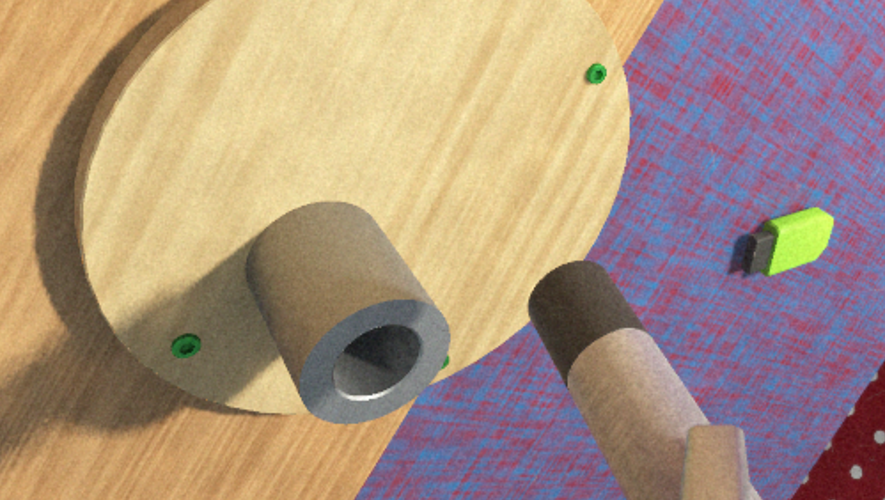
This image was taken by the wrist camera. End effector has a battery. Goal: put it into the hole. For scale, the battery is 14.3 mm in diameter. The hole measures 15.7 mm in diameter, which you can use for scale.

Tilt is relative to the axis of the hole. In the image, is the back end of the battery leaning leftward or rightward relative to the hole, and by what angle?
Leftward, 8°

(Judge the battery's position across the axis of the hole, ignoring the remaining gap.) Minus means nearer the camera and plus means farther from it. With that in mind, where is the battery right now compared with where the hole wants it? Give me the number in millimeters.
-13 mm

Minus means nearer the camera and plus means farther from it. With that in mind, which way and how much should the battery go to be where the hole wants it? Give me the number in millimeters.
+13 mm

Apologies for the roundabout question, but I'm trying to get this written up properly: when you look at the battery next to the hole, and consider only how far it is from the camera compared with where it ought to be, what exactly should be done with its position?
Move it farther from the camera

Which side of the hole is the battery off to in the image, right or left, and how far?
Right, 31 mm

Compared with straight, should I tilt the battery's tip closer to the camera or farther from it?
Closer to the camera.
